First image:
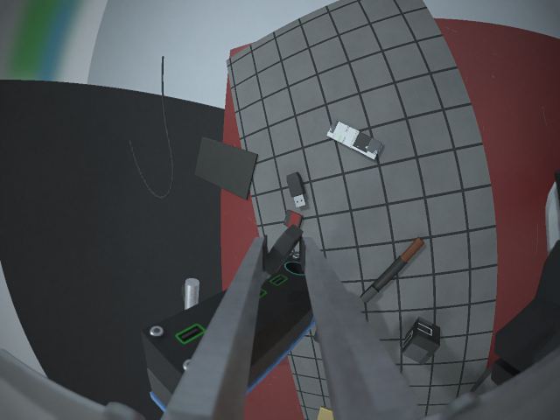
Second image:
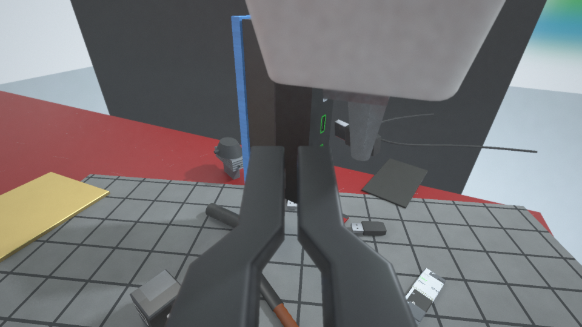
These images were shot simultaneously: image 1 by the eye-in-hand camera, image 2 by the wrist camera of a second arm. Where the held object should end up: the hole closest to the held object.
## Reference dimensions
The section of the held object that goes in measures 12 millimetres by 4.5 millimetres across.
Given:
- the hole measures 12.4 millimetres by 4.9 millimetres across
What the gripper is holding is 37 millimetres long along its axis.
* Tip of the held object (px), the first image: (262, 279)
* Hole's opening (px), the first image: (256, 294)
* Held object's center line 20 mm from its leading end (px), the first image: (278, 255)
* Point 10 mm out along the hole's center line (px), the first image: (259, 281)
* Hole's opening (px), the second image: (323, 124)
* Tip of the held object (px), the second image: (336, 127)
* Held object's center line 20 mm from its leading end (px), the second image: (357, 137)
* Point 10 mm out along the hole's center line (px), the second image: (334, 127)
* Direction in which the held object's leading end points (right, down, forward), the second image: [-0.61, -0.43, 0.67]
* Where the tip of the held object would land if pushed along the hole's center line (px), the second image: (321, 123)
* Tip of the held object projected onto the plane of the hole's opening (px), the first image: (258, 297)
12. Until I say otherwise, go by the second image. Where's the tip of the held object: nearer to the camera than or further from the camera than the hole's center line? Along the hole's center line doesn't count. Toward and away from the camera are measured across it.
Nearer
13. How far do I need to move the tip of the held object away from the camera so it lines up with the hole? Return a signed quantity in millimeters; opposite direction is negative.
2.6
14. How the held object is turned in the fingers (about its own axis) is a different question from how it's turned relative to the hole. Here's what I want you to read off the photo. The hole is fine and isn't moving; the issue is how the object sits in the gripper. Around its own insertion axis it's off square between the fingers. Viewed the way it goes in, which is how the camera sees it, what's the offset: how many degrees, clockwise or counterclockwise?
25.0 degrees clockwise
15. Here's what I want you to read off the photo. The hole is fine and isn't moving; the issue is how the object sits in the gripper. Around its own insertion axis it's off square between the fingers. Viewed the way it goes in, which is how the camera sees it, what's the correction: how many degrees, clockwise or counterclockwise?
25.0 degrees counterclockwise
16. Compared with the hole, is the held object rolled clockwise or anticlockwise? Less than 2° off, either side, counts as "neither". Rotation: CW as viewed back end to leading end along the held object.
Anticlockwise
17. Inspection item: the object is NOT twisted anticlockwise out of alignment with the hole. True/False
False
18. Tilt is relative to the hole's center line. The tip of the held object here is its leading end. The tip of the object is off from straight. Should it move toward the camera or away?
toward
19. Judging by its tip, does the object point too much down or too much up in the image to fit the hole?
up
